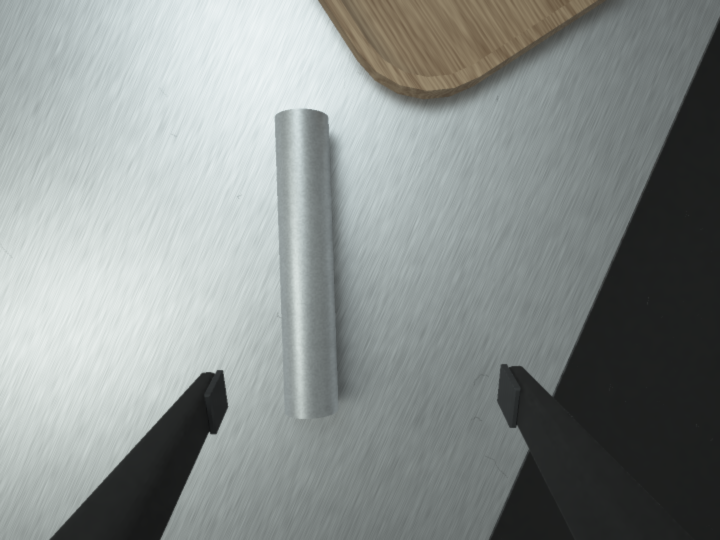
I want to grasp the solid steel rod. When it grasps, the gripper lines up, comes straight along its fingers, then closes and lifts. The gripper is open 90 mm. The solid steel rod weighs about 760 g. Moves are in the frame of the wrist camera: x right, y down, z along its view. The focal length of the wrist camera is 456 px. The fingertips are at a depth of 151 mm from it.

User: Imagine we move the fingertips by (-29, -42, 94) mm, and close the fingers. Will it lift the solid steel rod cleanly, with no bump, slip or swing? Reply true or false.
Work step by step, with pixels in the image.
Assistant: Open fingertips: (224, 264) and (391, 260)
Their height above the table: 11 mm
Way in: clear.
The fingers overlap it by 21 mm from their tips.
Width at the pads: 28 mm
Once gripped, the pads press on it head-on.
Weight: about 760 g
Center of mass: (306, 264)
The pads can hold that.
Answer: true

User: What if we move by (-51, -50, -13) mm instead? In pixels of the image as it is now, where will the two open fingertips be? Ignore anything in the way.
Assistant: (45, 232) and (343, 226)

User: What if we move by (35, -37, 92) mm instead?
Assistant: (343, 273) and (512, 270)
